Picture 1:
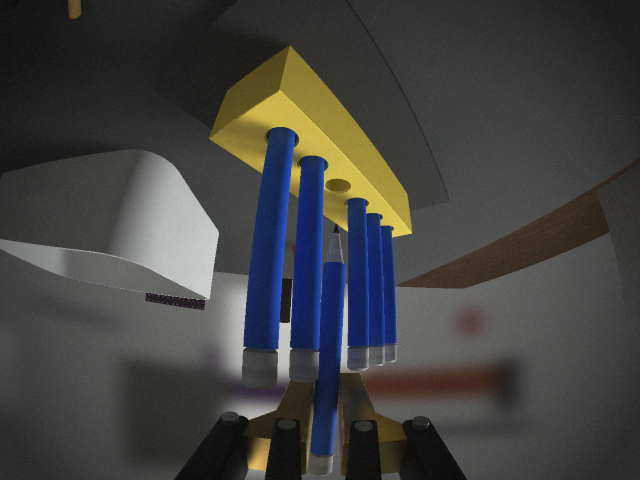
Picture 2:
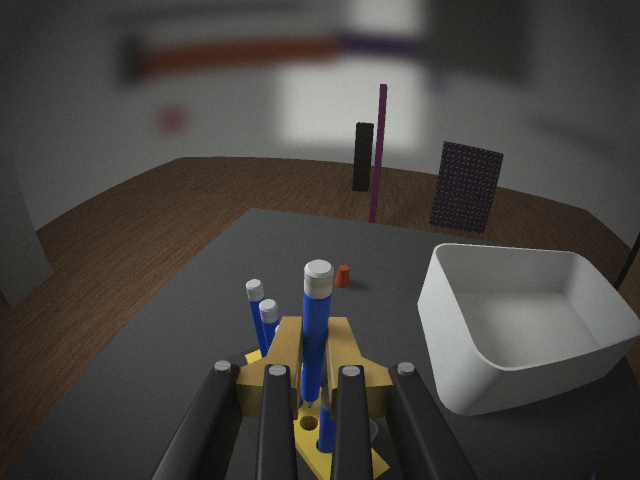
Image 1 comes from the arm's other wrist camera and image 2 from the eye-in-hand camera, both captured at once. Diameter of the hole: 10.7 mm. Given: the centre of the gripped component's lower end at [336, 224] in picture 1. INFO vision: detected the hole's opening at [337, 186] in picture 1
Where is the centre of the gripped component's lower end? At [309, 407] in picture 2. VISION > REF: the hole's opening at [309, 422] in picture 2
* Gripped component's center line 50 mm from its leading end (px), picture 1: [329, 346]
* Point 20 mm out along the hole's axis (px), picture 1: [337, 228]
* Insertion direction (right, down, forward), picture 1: [0.03, -0.93, 0.36]
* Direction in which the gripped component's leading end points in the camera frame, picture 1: [0.07, -0.93, 0.36]
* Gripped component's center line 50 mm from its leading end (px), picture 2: [312, 363]
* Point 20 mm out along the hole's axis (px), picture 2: [308, 411]
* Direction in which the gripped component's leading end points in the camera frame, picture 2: [-0.06, 0.86, 0.51]
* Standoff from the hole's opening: 16 mm
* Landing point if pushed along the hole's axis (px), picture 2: [309, 417]
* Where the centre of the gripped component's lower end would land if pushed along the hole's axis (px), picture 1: [336, 191]
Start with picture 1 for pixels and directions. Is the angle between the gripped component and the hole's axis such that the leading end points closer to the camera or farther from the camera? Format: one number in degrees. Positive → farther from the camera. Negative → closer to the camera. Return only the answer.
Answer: 0
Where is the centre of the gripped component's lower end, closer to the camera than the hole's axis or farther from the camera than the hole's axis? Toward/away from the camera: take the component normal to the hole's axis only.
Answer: Farther
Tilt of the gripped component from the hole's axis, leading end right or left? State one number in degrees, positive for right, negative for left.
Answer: 2
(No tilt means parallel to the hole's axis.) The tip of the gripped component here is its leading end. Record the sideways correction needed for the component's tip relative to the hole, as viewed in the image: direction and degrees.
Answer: Left, 2°
